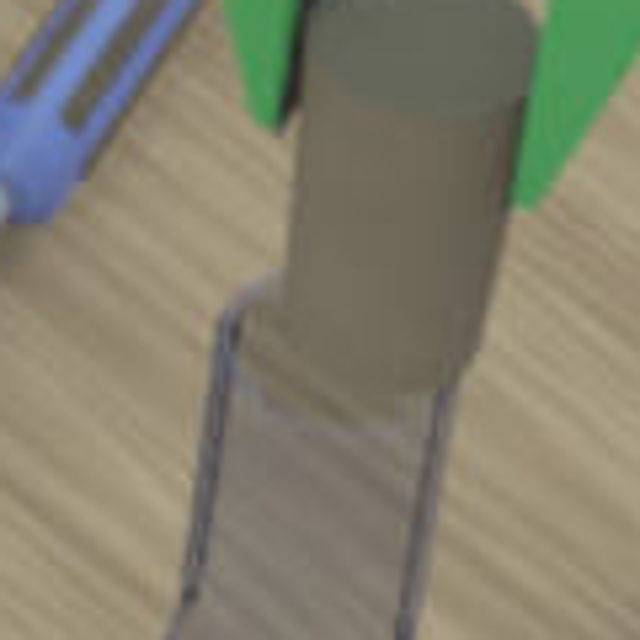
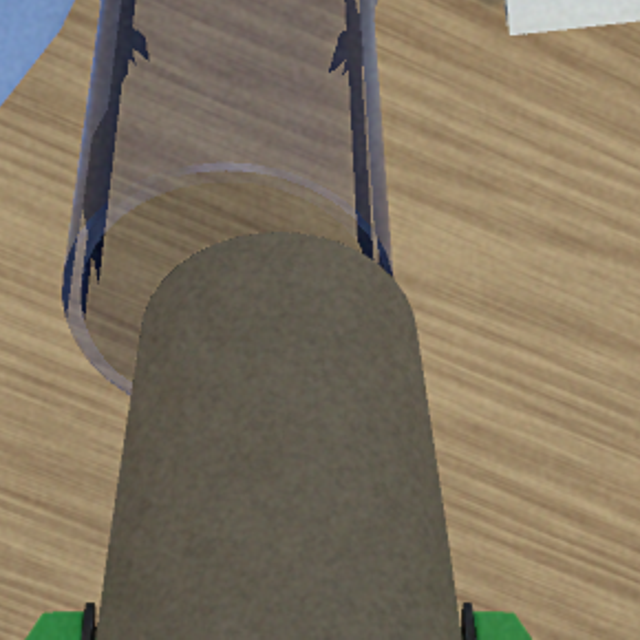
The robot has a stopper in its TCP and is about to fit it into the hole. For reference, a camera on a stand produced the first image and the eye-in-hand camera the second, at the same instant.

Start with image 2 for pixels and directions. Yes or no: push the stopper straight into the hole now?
No. Move the stopper 3.6 mm to the left. Then push it straight in.
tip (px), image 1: (380, 324)
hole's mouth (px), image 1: (339, 347)
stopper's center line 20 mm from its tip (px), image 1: (405, 171)
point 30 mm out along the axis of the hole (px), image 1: (376, 116)
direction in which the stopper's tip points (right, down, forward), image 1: [0.01, 0.77, 0.64]
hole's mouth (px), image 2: (228, 301)
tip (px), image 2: (278, 342)
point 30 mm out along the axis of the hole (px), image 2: (217, 628)
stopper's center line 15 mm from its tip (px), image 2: (278, 498)
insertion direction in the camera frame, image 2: [0.00, -0.54, 0.84]
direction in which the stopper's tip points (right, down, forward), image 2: [0.00, -0.54, 0.84]
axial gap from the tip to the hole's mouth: 4.5 mm
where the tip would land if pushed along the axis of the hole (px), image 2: (278, 300)
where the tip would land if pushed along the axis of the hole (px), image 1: (375, 358)
